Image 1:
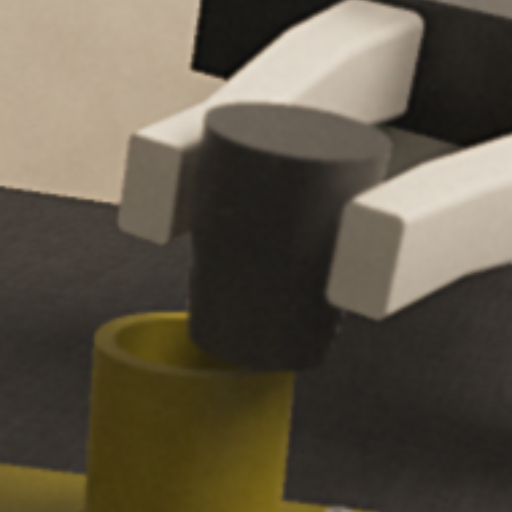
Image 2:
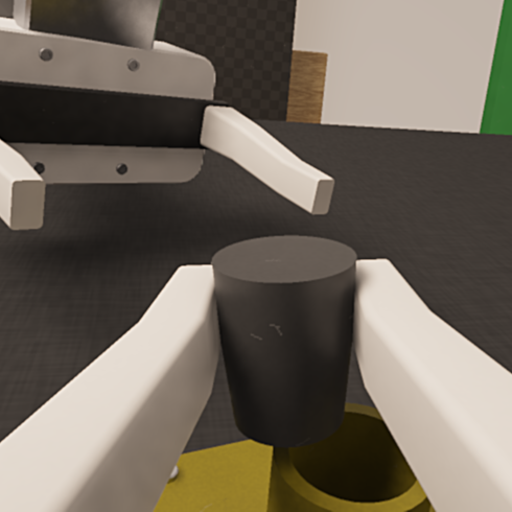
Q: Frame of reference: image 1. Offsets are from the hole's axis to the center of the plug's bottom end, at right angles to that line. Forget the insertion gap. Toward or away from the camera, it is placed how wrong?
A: Too much toward the camera
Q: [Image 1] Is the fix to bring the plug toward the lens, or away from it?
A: Away from the lens, 8.3 mm.
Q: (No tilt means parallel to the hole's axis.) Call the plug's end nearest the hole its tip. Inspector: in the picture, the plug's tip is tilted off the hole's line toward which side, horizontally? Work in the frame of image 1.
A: Left
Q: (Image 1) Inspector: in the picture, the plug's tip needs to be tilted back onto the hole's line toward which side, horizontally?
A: Right
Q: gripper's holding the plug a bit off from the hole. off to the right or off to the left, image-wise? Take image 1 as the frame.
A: to the right
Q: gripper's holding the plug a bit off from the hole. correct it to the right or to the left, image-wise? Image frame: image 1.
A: to the left
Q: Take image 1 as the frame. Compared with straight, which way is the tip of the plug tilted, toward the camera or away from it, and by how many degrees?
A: Away from the camera, 6°
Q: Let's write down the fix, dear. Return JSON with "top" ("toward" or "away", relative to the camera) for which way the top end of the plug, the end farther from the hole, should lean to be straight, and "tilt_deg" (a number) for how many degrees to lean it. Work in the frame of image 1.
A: {"top": "away", "tilt_deg": 6}
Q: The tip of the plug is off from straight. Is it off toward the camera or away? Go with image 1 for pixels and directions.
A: away
